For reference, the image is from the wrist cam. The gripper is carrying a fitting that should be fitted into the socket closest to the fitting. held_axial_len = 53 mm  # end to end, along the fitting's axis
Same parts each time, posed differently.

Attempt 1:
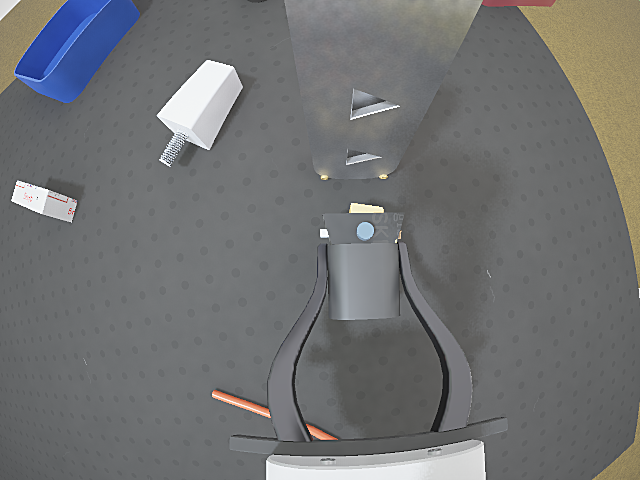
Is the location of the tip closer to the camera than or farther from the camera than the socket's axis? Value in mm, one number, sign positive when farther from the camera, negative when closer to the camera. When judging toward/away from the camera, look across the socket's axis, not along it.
0.0

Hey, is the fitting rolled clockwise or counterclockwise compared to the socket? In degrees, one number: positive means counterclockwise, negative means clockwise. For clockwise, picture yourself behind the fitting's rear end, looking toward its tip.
0

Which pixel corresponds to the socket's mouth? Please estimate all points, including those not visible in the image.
(358, 157)

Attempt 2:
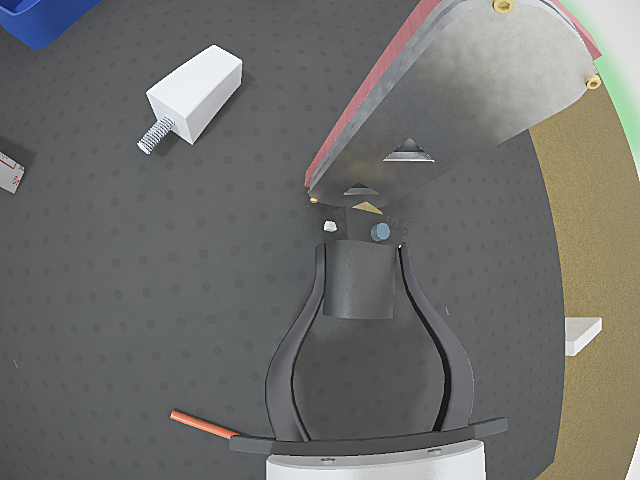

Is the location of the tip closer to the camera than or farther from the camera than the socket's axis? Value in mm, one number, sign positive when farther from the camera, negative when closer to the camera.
-5.5

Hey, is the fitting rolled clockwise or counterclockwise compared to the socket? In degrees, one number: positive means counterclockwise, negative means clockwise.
-10

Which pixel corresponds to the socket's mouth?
(360, 190)

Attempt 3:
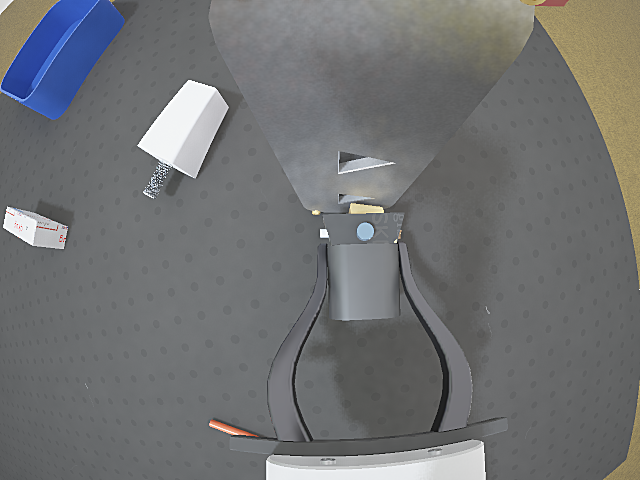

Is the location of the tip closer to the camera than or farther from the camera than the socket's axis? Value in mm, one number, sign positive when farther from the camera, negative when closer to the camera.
6.7

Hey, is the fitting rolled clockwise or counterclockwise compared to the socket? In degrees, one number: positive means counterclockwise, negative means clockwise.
-1

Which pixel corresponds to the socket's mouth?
(350, 198)

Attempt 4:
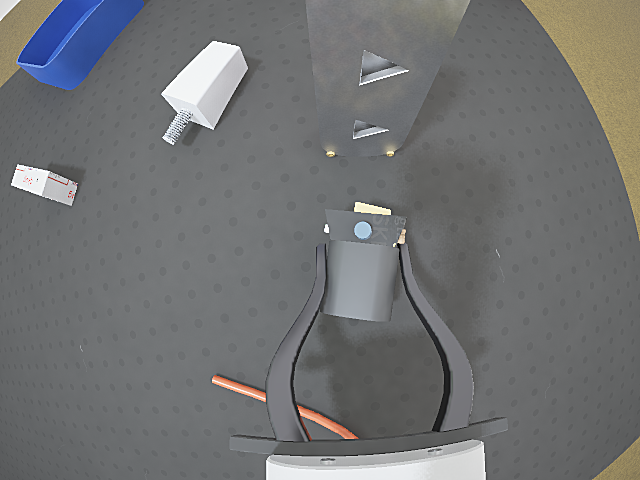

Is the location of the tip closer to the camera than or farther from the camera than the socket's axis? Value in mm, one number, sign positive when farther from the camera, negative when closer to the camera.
6.3

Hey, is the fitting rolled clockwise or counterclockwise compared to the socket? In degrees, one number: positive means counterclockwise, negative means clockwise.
11

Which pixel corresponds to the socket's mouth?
(365, 129)

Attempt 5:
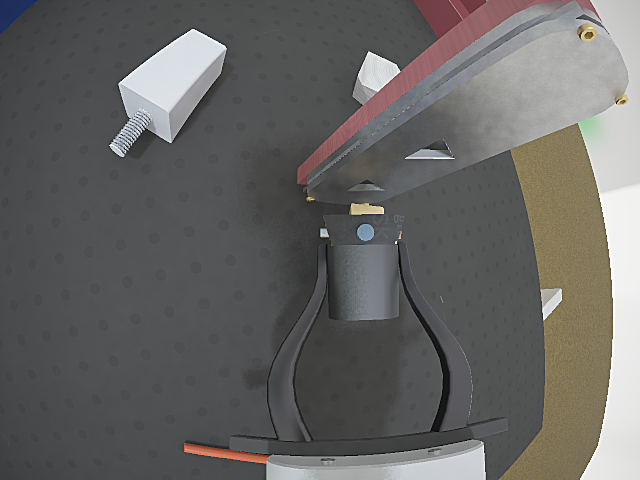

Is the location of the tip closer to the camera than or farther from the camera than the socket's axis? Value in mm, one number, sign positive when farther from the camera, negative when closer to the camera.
-0.9

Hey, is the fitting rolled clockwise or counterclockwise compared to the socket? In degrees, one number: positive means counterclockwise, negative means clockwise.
27

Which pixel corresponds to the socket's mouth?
(365, 187)
